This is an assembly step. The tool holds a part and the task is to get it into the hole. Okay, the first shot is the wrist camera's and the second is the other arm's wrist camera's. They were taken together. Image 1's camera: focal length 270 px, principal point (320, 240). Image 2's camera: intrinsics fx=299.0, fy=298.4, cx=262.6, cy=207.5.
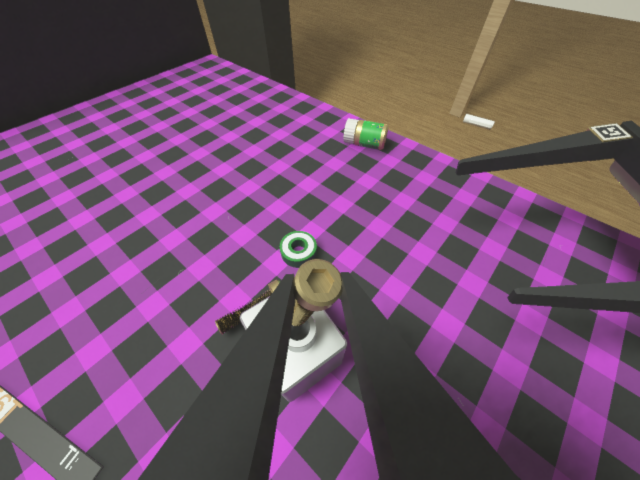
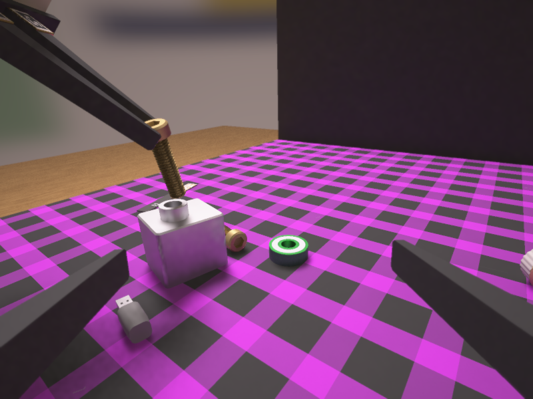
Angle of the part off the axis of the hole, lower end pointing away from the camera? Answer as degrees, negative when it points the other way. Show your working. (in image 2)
If it were straight, the part would be seen about 71° from end-on
It's seen about 59° from end-on
Its rear end leans 71 - 59 = 12° closer to the camera, so its lower end points farther from the camera
Answer: 12
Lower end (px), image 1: (296, 315)
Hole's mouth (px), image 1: (297, 328)
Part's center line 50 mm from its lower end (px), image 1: (318, 283)
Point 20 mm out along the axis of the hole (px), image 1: (294, 315)
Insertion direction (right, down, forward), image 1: [0.01, 0.59, 0.81]
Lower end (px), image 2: (178, 194)
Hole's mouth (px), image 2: (172, 204)
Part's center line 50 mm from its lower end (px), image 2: (153, 128)
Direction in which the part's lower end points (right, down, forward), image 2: [0.13, 0.78, 0.61]
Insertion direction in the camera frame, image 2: [0.03, 0.92, 0.39]
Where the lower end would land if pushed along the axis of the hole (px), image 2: (179, 203)
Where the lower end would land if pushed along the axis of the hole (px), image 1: (297, 319)

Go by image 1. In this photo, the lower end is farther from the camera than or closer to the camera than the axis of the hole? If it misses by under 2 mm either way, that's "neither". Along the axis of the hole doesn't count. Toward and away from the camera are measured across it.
Farther

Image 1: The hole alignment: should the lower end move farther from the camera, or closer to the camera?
Closer
